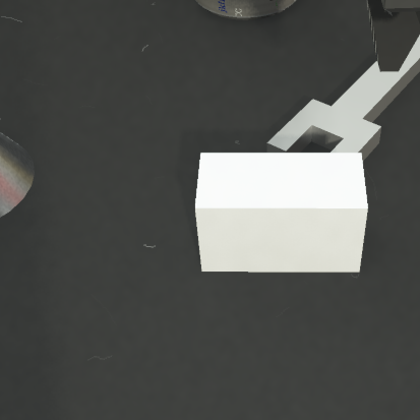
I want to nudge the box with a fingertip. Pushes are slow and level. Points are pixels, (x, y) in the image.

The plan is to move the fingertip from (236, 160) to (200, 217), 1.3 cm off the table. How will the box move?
It slides, and turns counterclockwise by about 35° (seen from above).
